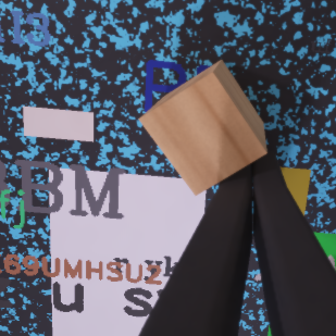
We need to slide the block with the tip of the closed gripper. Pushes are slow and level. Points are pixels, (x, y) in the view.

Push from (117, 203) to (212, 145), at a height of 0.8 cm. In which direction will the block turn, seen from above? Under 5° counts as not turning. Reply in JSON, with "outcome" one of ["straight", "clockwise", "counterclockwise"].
{"outcome": "counterclockwise"}
